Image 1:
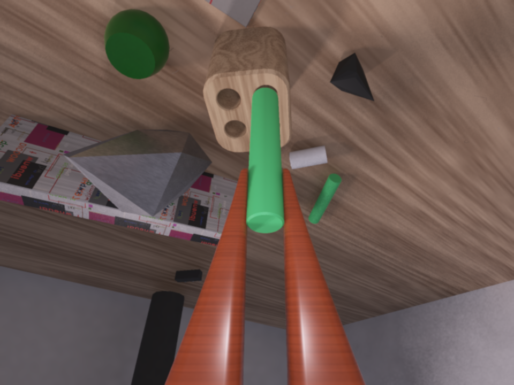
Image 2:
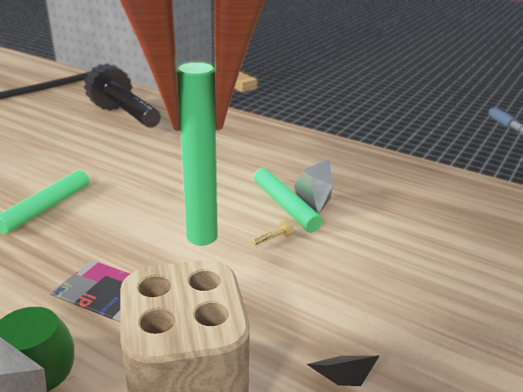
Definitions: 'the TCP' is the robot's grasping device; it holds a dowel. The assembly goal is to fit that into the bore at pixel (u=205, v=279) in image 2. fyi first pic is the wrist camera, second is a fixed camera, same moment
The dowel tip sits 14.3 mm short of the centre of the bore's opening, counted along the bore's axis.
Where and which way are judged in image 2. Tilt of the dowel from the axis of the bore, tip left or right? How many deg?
0°
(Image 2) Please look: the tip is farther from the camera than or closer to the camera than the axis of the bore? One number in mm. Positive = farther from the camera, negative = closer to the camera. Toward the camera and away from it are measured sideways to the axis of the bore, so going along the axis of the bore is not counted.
8.0
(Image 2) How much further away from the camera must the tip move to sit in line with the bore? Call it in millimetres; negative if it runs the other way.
-8.0
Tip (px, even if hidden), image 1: [265, 98]
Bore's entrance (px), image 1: [266, 96]
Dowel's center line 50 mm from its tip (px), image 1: [265, 182]
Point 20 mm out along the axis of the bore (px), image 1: [266, 121]
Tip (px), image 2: [202, 237]
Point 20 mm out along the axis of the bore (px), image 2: [203, 236]
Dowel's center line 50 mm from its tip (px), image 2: [197, 117]
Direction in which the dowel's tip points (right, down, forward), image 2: [-0.02, 0.85, 0.52]
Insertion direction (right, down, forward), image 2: [-0.02, 0.86, 0.51]
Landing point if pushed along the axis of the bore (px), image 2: [203, 266]
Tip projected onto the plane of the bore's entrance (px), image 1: [265, 81]
